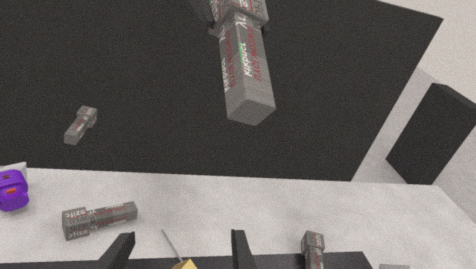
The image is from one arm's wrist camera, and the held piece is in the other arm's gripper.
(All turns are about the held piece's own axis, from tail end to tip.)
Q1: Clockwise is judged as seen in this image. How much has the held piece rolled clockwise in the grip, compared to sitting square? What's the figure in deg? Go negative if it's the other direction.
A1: 16
